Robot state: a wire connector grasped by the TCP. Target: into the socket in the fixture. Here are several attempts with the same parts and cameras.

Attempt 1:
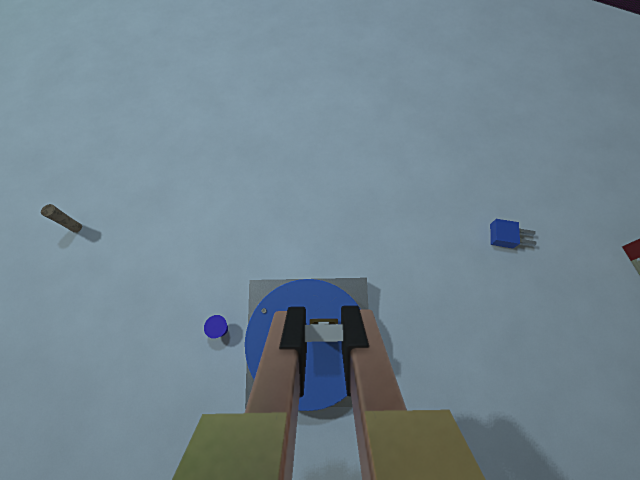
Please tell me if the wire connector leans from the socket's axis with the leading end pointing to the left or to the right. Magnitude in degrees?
0°
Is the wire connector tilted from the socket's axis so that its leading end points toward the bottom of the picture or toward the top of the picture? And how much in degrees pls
0°
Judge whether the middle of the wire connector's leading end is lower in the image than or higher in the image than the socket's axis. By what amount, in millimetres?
0.0 mm
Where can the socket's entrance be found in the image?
(323,327)
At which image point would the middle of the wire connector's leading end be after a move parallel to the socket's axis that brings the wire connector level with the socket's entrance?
(323,327)
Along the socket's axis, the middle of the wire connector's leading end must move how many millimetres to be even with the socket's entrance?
Can't tell exactly when looking along the axis: about 56 to 81 mm. A look from the side would help.

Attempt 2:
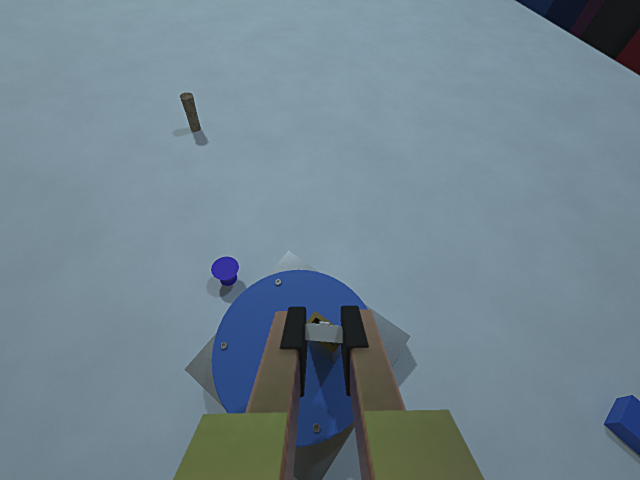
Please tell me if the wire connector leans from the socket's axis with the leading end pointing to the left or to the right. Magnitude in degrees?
left, 1°
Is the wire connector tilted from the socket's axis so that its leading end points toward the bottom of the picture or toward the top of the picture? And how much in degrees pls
up, 14°
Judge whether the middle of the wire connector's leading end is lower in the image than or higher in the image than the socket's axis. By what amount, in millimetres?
higher, 0.1 mm
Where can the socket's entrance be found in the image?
(323,331)
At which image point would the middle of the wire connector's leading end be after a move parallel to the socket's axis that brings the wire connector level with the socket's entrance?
(323,331)
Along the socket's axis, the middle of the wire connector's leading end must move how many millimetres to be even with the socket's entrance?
Can't tell exactly when looking along the axis: about 0 to 9 mm. A look from the side would help.

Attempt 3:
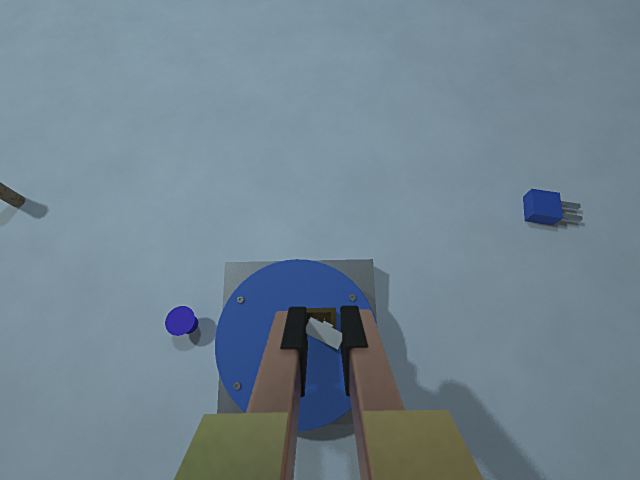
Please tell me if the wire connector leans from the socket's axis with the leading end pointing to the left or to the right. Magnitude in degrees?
0°
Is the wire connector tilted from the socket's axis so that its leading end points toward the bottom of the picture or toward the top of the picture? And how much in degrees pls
0°
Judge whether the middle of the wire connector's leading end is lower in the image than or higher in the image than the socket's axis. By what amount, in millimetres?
lower, 5.8 mm
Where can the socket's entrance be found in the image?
(316,319)
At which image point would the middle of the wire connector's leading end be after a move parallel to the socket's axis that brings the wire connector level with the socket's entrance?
(324,330)
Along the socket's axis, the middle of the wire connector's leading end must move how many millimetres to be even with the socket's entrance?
Can't tell exactly when looking along the axis: about 0 to 12 mm. A look from the side would help.

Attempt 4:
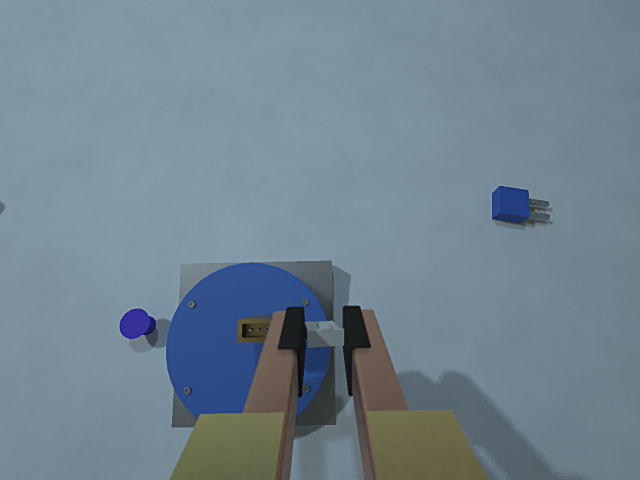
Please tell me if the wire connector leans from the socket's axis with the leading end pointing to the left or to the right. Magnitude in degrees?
left, 10°
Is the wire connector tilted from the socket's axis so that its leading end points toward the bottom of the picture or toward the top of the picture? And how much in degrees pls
up, 7°
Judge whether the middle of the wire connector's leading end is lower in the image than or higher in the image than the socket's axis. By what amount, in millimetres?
higher, 1.6 mm
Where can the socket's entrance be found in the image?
(257,330)
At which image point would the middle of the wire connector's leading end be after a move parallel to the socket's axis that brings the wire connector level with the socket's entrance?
(318,327)
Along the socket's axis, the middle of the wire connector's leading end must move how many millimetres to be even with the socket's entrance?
Can't tell exactly when looking along the axis: about 0 to 10 mm. A look from the side would help.

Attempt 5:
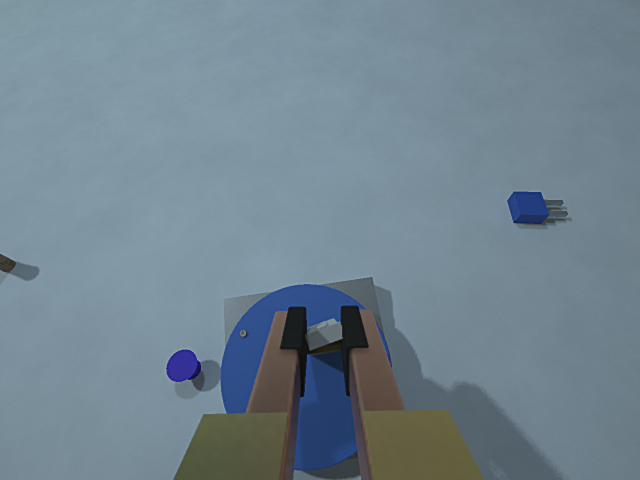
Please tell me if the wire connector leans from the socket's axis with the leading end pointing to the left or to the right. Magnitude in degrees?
left, 5°
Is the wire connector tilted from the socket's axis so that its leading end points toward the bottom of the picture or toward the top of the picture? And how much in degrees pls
up, 13°
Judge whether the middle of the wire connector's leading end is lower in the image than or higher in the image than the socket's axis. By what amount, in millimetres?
higher, 4.9 mm
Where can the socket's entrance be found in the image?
(324,339)
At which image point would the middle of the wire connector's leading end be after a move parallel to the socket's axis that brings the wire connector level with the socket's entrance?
(322,329)
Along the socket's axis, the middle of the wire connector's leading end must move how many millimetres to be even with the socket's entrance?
Can't tell exactly when looking along the axis: about 0 to 9 mm. A look from the side would help.

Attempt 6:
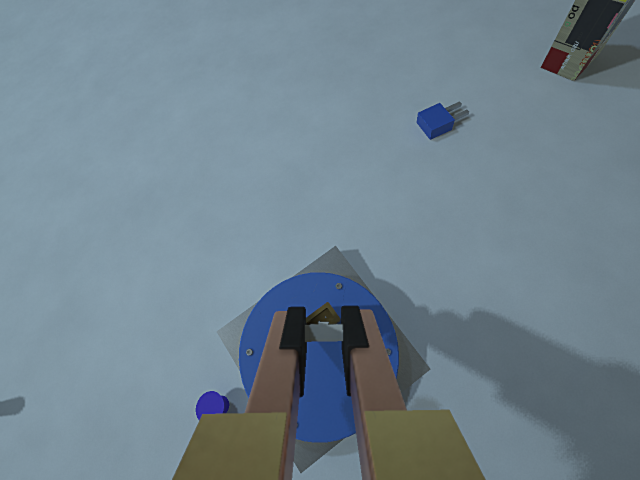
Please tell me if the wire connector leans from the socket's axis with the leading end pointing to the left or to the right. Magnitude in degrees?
left, 3°
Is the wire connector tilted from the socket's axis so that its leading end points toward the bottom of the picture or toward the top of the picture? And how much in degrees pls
up, 2°
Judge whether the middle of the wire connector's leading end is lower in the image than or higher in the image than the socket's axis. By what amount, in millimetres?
lower, 5.0 mm
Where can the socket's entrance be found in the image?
(319,321)
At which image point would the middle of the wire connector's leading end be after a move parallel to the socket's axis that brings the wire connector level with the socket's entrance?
(324,330)
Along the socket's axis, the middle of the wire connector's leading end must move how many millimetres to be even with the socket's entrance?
Can't tell exactly when looking along the axis: about 0 to 19 mm. A look from the side would help.

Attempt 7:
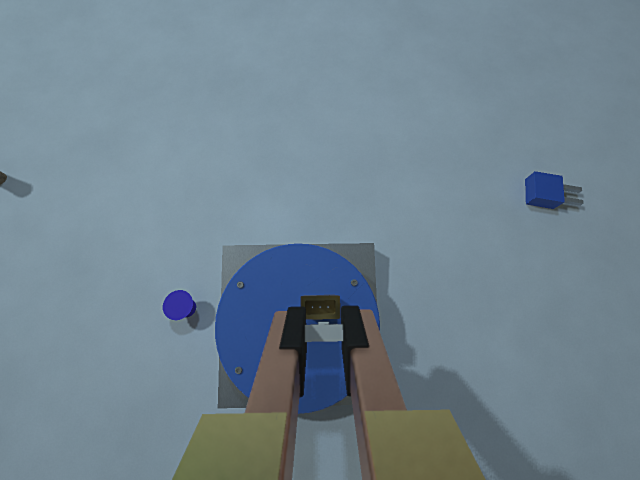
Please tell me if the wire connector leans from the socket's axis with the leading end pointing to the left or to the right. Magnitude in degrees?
right, 2°
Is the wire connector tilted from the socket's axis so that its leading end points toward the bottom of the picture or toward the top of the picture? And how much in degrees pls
down, 5°
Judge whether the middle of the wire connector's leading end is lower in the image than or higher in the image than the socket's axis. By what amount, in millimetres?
lower, 12.1 mm
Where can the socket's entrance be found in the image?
(320,307)
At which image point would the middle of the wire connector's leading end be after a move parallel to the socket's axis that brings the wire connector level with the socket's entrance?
(323,331)
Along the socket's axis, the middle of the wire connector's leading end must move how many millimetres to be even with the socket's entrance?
Can't tell exactly when looking along the axis: about 0 to 9 mm. A look from the side would help.

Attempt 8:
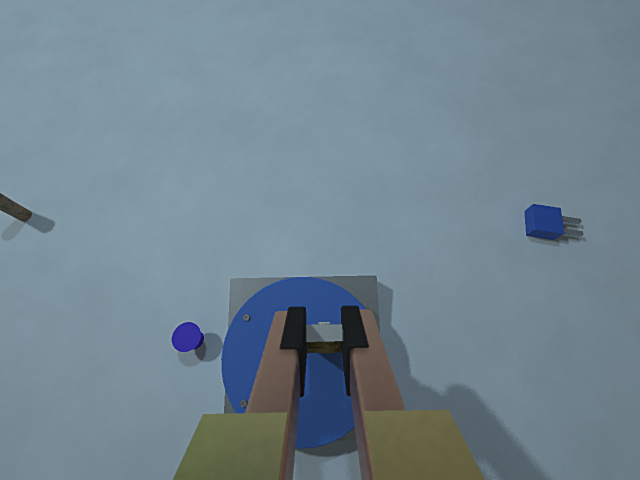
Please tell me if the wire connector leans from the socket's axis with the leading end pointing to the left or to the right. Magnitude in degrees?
left, 5°
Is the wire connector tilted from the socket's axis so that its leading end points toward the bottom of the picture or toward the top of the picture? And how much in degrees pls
0°
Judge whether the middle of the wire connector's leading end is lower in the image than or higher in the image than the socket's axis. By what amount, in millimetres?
higher, 5.6 mm
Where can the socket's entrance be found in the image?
(322,341)
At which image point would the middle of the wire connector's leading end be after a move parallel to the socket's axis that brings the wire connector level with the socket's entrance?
(321,330)
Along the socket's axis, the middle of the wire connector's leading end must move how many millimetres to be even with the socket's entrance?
Can't tell exactly when looking along the axis: about 0 to 18 mm. A look from the side would help.
